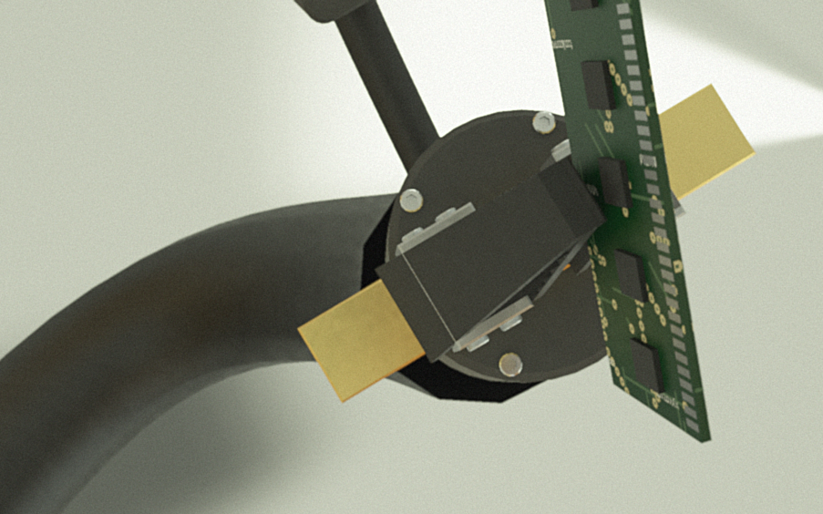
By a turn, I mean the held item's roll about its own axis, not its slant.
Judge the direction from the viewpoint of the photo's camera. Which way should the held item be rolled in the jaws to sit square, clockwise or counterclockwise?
counterclockwise

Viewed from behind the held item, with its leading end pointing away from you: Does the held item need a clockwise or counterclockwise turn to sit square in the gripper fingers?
clockwise

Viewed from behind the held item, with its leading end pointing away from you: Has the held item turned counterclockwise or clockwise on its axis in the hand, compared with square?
counterclockwise
